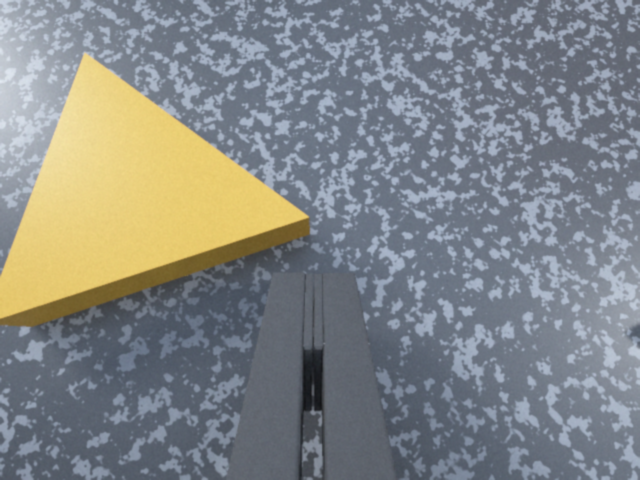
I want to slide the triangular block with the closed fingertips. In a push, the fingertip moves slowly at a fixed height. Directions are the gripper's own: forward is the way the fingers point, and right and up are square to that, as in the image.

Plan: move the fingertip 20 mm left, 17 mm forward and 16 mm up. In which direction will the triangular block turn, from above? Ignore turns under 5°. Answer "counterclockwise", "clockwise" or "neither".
counterclockwise
